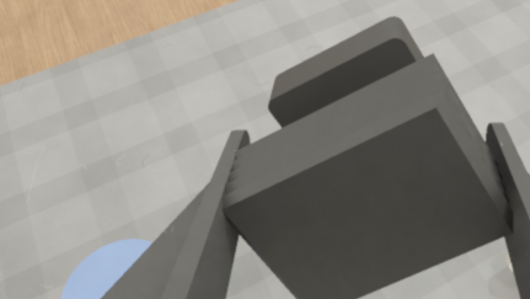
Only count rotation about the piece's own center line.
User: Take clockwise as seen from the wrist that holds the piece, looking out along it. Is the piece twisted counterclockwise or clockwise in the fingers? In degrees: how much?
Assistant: counterclockwise, 28 deg

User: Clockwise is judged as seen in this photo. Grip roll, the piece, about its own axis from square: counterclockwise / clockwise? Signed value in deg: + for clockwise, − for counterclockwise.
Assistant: -28

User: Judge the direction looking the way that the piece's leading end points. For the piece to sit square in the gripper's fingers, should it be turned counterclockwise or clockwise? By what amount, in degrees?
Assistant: clockwise, 28 deg
